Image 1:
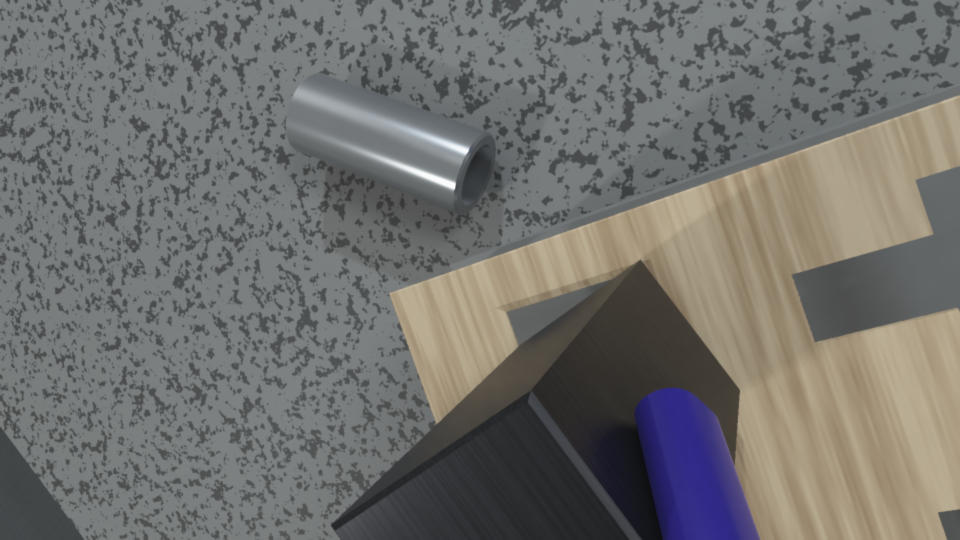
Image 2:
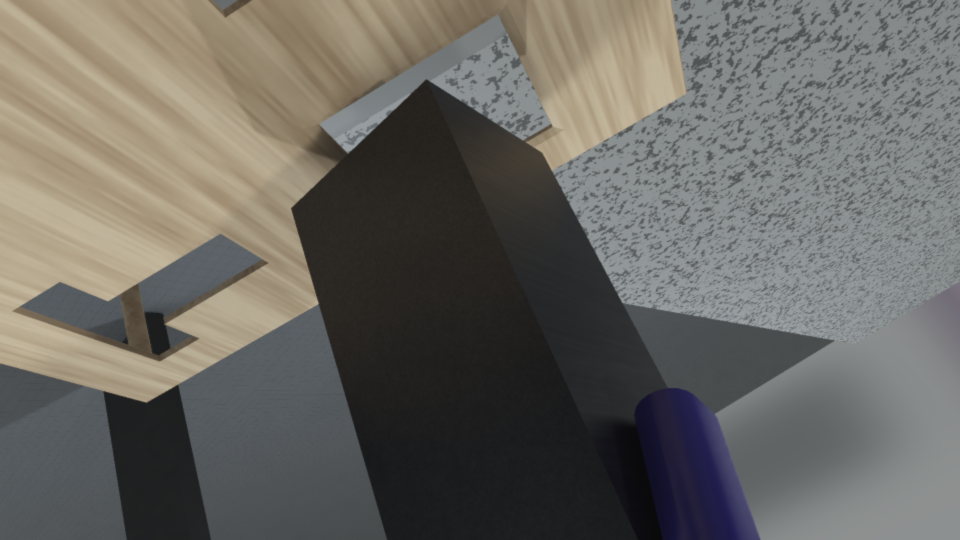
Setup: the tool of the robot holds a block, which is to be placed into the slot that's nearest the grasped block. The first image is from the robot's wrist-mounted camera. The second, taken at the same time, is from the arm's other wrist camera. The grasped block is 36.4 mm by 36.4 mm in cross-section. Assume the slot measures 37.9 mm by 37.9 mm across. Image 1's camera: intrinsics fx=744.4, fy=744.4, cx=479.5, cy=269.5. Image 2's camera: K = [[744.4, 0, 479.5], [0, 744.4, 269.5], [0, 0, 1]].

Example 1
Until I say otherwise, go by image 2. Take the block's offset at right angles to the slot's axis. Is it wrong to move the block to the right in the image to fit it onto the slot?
No

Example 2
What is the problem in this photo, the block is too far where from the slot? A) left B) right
A

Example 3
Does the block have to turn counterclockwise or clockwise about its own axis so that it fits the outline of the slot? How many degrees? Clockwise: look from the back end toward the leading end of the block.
18 degrees clockwise

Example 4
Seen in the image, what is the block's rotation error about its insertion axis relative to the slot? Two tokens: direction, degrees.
anticlockwise 18

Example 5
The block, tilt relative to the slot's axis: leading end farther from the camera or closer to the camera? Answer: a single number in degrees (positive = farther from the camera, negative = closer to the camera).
+2

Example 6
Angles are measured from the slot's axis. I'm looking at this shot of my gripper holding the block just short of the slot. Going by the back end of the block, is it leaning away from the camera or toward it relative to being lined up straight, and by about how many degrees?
Toward the camera, 2°

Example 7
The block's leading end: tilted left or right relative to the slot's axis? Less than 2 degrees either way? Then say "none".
none
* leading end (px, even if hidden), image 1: (625, 365)
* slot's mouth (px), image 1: (597, 363)
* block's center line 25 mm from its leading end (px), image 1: (605, 402)
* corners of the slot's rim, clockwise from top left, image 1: (504, 312), (644, 269), (697, 418), (553, 450)
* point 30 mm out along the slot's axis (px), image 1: (564, 403)
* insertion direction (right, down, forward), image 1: [0.37, -0.16, 0.91]
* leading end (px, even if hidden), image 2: (421, 175)
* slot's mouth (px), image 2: (447, 129)
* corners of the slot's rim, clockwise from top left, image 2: (318, 128), (500, 17), (554, 129), (407, 215)
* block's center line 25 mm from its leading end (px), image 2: (463, 278)
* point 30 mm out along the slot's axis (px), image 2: (506, 247)
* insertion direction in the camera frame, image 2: [-0.37, -0.80, 0.47]
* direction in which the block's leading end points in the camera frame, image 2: [-0.34, -0.80, 0.49]
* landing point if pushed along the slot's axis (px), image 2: (409, 149)
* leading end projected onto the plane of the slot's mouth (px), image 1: (631, 357)
